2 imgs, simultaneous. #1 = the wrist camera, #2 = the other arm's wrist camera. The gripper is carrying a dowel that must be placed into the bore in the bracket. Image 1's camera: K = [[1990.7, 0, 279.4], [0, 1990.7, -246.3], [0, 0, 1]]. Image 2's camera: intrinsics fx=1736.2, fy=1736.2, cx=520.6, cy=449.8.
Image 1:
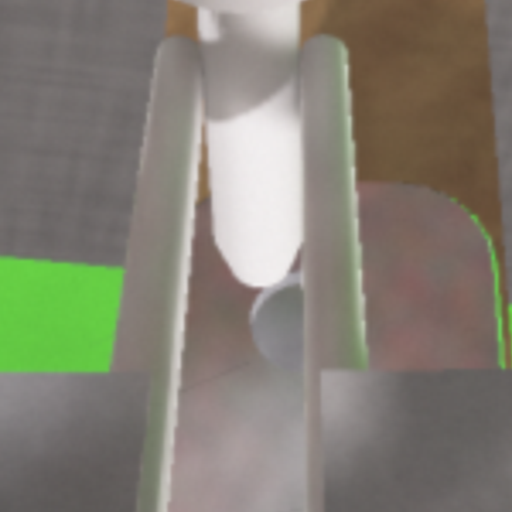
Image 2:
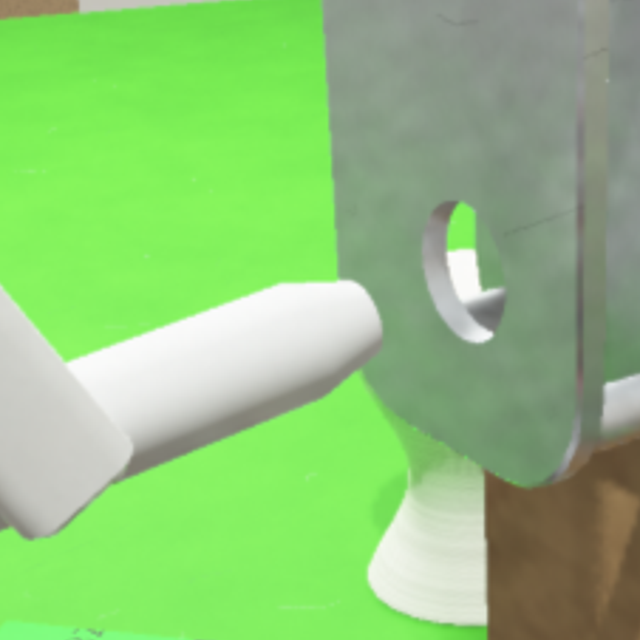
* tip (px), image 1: [260, 262]
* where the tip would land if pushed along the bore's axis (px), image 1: [262, 323]
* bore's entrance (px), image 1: [306, 321]
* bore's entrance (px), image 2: [462, 271]
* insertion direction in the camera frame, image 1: [0.01, 0.69, 0.72]
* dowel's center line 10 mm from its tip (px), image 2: [243, 364]
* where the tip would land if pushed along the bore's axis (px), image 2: [495, 283]
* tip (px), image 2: [360, 318]
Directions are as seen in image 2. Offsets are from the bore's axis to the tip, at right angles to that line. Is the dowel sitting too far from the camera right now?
No
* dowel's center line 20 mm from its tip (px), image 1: [254, 130]
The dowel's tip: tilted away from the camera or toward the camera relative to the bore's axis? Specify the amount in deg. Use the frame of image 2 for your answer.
toward, 1.6°
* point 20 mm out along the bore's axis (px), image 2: [240, 328]
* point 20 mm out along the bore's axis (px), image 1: [306, 219]
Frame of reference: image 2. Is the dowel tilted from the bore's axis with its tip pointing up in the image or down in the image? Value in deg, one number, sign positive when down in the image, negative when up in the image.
-6.0
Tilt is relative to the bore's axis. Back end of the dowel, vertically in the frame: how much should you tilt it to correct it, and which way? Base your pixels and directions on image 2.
6.0°, up
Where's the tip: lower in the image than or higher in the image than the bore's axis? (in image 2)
lower
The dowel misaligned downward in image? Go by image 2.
Yes
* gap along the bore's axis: 12.4 mm
